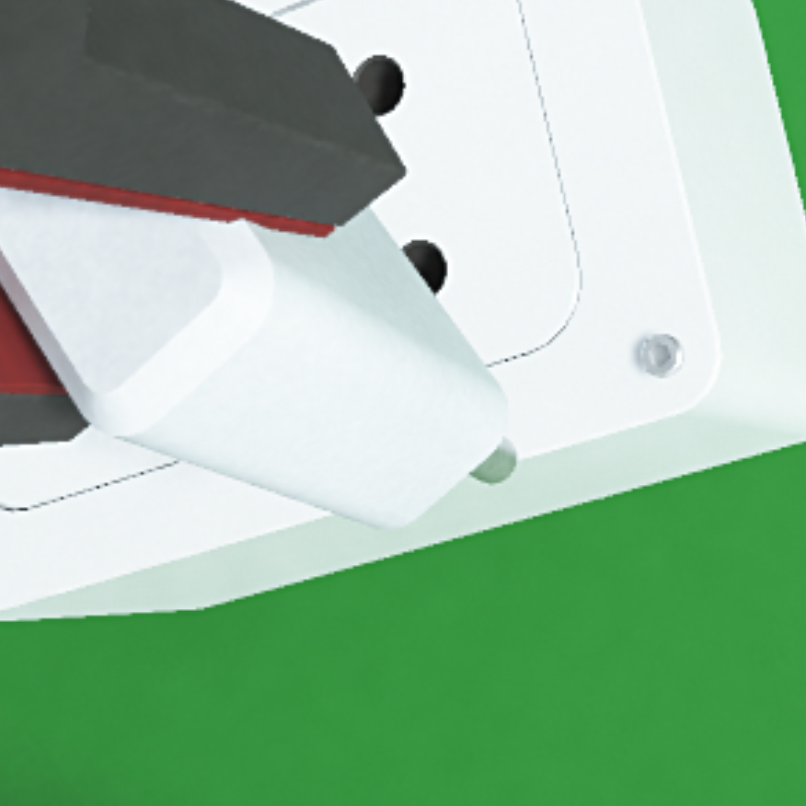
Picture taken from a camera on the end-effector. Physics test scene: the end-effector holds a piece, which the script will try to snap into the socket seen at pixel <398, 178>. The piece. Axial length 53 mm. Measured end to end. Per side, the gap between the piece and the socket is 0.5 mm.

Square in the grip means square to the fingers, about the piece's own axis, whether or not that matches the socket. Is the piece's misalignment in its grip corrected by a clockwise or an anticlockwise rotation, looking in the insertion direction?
Clockwise
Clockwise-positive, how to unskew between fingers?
+9°
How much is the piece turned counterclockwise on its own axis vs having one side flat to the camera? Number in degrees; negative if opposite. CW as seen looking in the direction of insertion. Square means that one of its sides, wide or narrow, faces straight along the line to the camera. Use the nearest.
-23
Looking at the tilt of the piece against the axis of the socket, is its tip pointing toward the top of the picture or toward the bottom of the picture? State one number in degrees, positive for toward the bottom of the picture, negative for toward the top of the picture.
9
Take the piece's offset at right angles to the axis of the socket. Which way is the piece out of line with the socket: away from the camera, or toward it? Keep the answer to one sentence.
It is out of line toward the camera.
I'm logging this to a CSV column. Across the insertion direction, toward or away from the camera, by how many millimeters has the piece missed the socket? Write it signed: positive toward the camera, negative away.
17.4
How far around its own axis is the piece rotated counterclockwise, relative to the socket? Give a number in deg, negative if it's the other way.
26
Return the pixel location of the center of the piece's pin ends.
[439, 381]
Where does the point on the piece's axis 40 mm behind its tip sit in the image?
[173, 237]
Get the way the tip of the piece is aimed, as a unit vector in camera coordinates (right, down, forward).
[0.32, 0.17, 0.93]
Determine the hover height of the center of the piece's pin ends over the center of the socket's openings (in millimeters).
13.6 mm
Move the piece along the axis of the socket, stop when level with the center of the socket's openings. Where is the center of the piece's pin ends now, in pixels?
[505, 392]
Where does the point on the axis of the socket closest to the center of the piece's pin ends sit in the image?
[325, 150]
